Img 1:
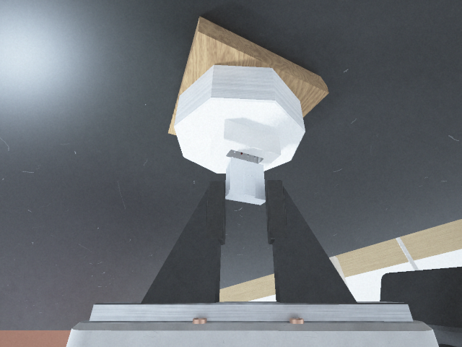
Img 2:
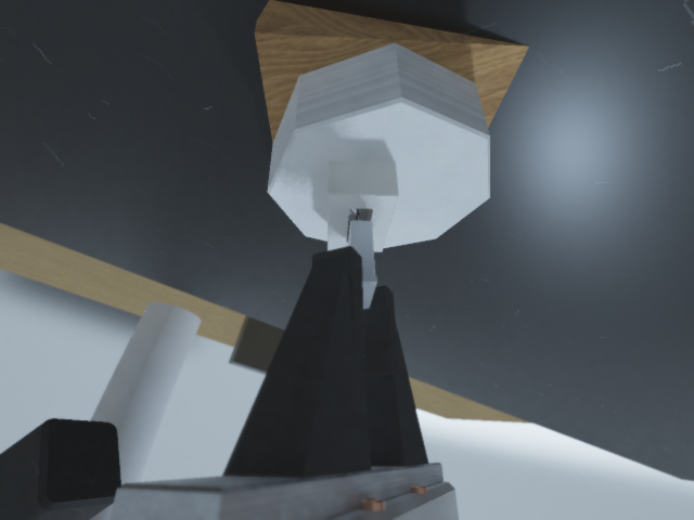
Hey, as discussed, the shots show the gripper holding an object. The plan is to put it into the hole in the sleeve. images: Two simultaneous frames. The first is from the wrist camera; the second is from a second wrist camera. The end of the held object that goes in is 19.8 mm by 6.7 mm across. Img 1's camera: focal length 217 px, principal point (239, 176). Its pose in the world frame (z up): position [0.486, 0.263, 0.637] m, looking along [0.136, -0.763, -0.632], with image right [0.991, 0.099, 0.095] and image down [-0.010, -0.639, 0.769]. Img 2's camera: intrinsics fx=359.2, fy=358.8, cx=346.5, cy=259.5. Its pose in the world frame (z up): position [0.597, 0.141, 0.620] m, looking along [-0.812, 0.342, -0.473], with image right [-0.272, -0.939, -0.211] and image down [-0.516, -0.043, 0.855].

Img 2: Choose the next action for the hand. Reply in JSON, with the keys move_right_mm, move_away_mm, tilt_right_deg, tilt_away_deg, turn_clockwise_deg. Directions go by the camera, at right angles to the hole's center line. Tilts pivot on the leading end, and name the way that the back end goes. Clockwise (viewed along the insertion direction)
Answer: {"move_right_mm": 0.1, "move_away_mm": 0.0, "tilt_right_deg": 0, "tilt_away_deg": 0, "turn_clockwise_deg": 0}
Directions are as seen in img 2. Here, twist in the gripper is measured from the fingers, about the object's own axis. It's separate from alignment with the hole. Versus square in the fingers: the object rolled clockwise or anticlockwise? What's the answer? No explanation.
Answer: Clockwise
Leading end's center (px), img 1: (245, 163)
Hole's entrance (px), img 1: (244, 157)
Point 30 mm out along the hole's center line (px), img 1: (245, 209)
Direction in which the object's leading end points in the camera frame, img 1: [0.00, -0.89, 0.46]
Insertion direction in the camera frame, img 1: [0.00, -0.89, 0.46]
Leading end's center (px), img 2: (358, 237)
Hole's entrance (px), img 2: (358, 226)
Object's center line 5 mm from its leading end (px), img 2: (359, 250)
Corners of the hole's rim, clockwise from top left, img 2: (349, 208), (373, 208), (366, 242), (346, 242)
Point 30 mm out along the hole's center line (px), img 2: (361, 312)
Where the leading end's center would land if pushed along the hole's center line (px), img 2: (358, 226)
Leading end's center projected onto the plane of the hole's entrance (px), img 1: (245, 157)
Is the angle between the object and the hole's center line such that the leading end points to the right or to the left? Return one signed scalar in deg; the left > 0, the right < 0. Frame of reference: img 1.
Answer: 0
